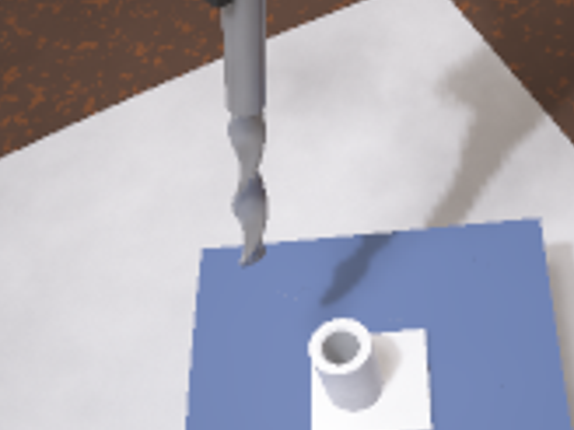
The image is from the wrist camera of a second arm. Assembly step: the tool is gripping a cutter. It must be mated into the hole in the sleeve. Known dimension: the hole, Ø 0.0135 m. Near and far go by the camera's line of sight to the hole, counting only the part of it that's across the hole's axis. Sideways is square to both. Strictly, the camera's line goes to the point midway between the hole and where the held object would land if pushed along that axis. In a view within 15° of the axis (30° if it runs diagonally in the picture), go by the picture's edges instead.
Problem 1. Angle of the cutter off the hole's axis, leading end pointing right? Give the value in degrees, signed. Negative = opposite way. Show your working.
Leading end at (252, 257)
50 mm back along its center line: (246, 131)
If it were straight, that would be at (211, 153)
The difference has a component of 40.1 px right
At about 3.49 px/mm, that's 40.1 / 3.49 = 11.5 mm
Its back end leans asin(11.5 / 50) = 13° that way, so its leading end points left
Final answer: -13
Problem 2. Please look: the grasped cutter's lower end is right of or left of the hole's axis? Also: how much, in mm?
16.3 mm left
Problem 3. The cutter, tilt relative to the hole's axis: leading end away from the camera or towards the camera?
Towards
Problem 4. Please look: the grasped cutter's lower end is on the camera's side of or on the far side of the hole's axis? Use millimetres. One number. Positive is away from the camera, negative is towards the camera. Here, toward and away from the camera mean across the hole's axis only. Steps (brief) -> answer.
Leading end at (252, 257), hole at (340, 345)
Gap along the axis ≈ 34.8 mm
Pushed straight in, it lands at (277, 315)
Its miss has a component of 51.0 px away from the camera
Scale that way ≈ 2.45 px/mm
Offset = 51.0 / 2.45 = 20.8 mm
Final answer: +20.8
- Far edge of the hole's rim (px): (333, 330)
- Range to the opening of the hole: 33.5 cm
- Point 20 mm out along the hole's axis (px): (328, 314)
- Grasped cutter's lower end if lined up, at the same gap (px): (319, 288)
